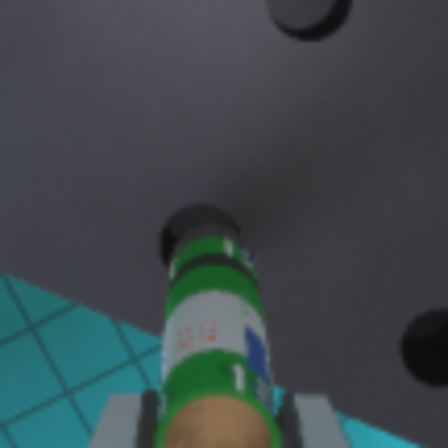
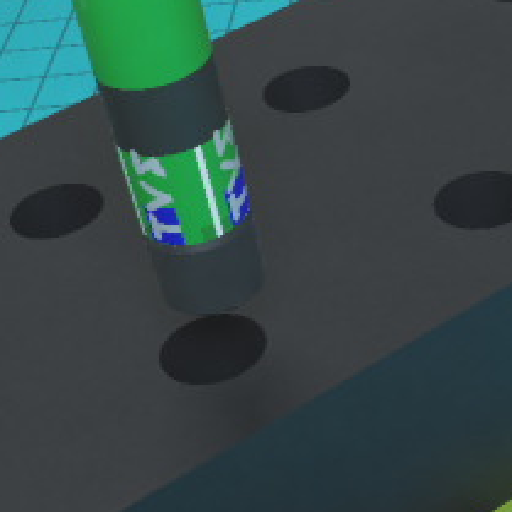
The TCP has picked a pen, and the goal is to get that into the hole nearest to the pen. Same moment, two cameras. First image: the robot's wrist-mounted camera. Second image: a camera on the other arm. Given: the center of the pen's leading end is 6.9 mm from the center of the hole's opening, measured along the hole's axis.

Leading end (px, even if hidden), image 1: (212,263)
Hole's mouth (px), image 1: (200,245)
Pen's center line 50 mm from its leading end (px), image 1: (215,368)
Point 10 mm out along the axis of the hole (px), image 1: (200,260)
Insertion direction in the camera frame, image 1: [0.02, -0.28, 0.96]
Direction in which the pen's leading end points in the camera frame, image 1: [0.02, -0.28, 0.96]
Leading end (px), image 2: (215,288)
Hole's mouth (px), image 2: (212,348)
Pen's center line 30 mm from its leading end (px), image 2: (140,14)
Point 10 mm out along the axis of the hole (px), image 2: (190,270)
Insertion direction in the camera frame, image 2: [0.12, 0.74, 0.67]
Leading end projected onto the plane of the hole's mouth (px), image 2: (229,341)
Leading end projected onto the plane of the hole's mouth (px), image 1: (212,252)

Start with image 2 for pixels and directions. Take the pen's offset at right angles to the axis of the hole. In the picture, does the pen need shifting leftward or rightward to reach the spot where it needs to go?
It needs shifting leftward.

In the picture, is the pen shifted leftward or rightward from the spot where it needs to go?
It's shifted rightward.

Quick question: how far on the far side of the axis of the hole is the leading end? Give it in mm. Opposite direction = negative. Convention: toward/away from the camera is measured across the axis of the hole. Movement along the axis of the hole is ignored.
0.4
